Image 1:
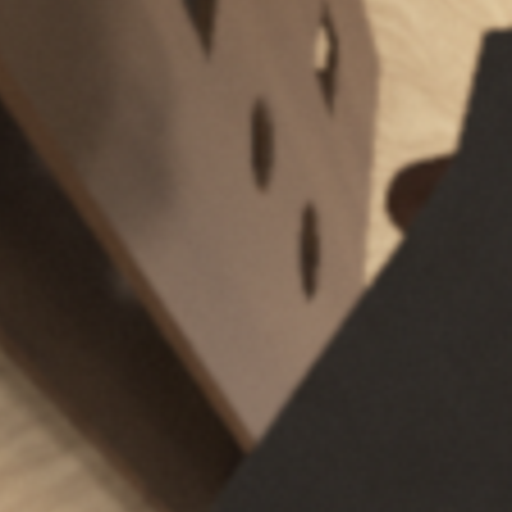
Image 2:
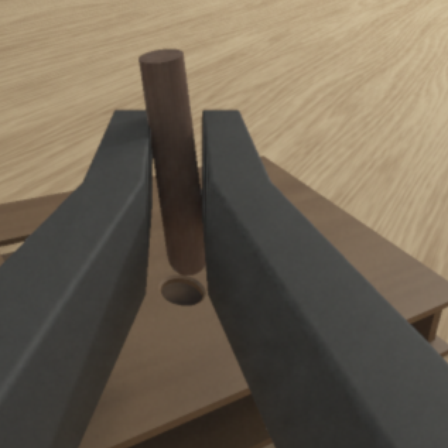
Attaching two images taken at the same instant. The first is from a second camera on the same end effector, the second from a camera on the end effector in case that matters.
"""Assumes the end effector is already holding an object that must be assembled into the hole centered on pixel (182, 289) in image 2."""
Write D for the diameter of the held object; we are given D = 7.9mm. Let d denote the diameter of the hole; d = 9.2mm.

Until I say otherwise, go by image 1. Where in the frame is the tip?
(386, 210)

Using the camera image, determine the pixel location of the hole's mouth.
(262, 142)

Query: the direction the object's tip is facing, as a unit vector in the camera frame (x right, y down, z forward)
[-0.96, 0.22, 0.18]

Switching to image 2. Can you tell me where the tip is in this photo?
(190, 271)

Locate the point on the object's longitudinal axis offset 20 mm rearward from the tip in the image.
(177, 175)

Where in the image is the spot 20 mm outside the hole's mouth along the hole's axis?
(194, 206)

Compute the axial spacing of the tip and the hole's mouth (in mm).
14.1

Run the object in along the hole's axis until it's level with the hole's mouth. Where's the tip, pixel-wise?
(181, 334)

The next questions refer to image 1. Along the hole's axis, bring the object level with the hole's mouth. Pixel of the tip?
(233, 211)

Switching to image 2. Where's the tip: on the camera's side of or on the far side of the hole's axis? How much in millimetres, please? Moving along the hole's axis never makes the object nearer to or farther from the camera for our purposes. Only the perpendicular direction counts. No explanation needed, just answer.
13.5 mm to the camera's side

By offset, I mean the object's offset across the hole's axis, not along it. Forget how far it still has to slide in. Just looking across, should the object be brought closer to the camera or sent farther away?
farther away

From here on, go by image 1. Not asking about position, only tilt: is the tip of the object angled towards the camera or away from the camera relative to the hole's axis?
Away
